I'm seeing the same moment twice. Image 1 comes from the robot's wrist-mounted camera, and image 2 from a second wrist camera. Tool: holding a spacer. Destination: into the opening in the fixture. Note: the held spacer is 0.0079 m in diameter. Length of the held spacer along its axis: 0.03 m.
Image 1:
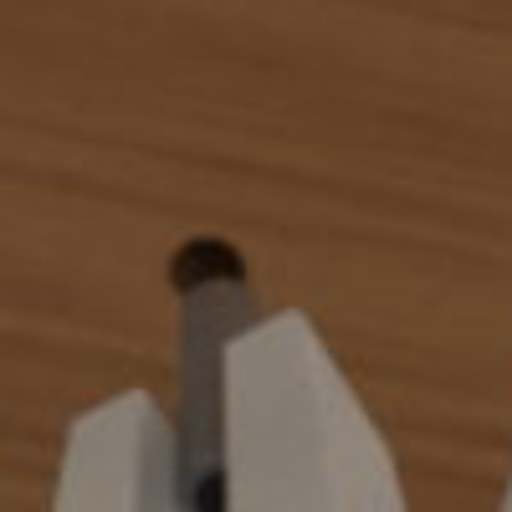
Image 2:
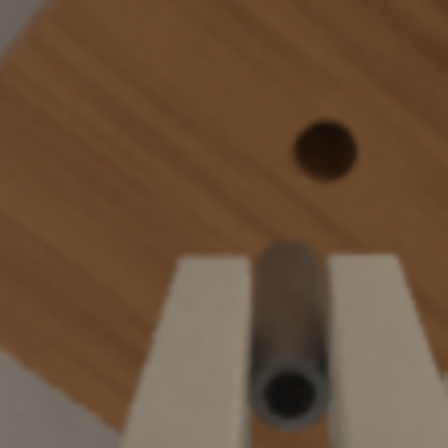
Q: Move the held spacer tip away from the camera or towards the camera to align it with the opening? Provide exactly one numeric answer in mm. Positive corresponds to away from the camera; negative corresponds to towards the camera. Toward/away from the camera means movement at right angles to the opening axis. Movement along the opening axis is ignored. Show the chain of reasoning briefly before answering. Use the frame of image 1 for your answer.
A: Image 1: tip at [221, 315], opening at [207, 277]
Image 2: tip at [287, 270], opening at [326, 154]
Let g be the gap along the axis, d the offset away from image 1's camera, and s the offset to the right in image 1
s ≈ 2.0 mm
In image 1 it looks 3.5 mm out along the axis: 0.45 g + 0.9 d - 0.01 s = 3.5
In image 2 it looks 12.4 mm out along the axis: 0.36 g - 0.61 d - 0.71 s = 12.4
Solving: g = 24.4 mm, d = -8.3 mm
=> 8.3

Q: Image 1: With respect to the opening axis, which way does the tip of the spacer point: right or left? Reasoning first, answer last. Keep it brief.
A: Tip at [221, 315]
30 mm back along its center line: [224, 495]
If it were straight, that would be at [199, 488]
The difference has a component of 25.2 px right
At about 12.49 px/mm, that's 25.2 / 12.49 = 2.0 mm
Its back end leans asin(2.0 / 30) = 4° that way, so its tip points left
=> left

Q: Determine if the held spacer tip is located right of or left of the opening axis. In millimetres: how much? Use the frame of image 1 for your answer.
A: right, 2.0 mm
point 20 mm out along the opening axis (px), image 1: [194, 363]
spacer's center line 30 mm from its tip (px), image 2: [289, 394]
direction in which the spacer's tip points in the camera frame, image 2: [-0.01, -0.23, 0.97]
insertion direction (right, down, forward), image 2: [-0.06, -0.27, 0.96]
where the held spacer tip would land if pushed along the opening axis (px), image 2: [278, 192]
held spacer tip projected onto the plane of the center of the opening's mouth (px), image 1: [234, 213]
